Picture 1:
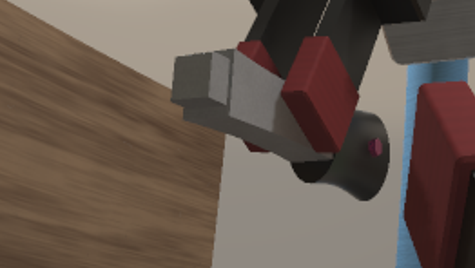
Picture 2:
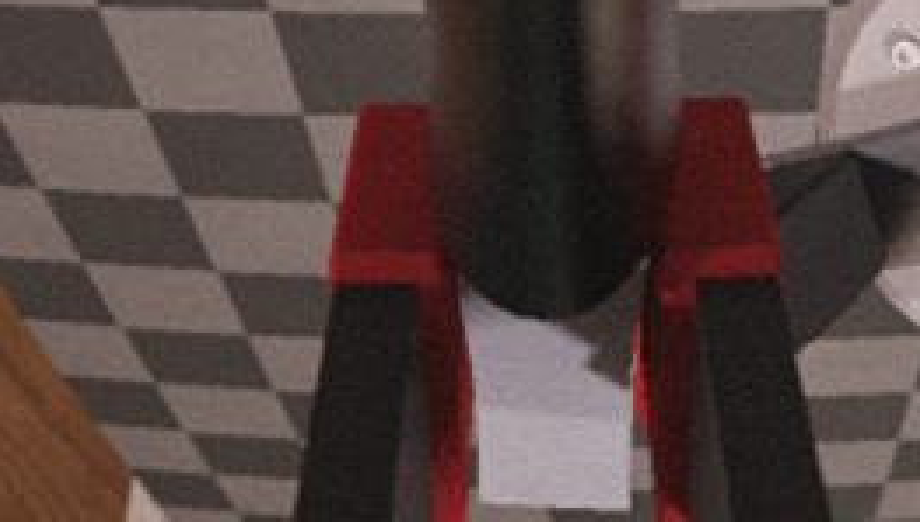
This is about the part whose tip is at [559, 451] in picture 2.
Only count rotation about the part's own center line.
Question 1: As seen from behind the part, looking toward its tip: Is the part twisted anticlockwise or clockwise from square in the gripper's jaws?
Clockwise
